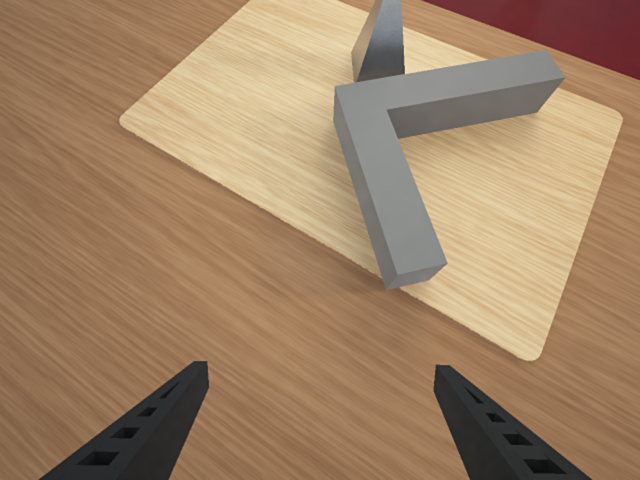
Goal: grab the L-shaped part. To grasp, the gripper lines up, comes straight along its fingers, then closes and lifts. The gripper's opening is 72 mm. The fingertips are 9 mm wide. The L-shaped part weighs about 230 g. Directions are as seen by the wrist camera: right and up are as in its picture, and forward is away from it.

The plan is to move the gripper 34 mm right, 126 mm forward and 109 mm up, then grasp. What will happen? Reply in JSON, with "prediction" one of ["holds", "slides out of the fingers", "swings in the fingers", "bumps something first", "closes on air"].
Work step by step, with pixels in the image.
Open fingertips: [317, 145] and [420, 146]
Their height above the table: 14 mm
Way in: clear.
The fingers overlap it by 27 mm from their tips.
Width at the pads: 34 mm
Once gripped, the pads press on it head-on.
Weight: about 230 g
Center of mass: [421, 136]
The pads can hold that.
Answer: {"prediction": "holds"}
